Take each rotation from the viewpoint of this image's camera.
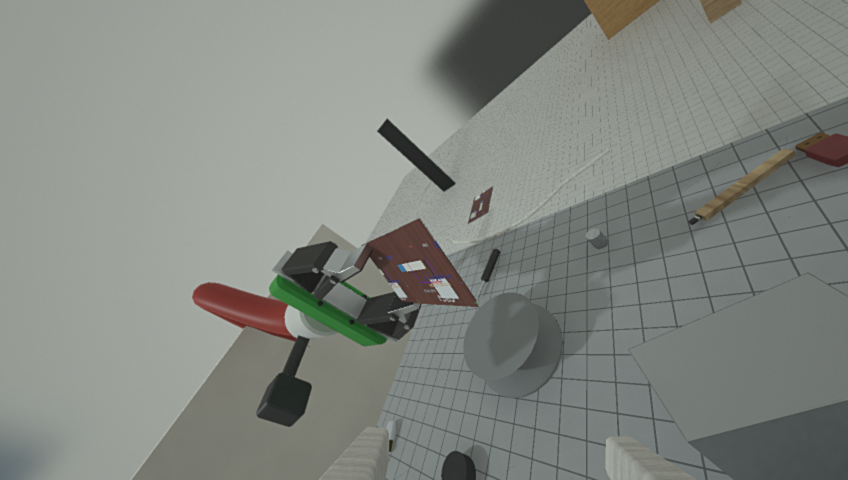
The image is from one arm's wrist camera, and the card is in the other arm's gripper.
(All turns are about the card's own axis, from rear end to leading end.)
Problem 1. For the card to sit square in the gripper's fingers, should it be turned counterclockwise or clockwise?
Counterclockwise
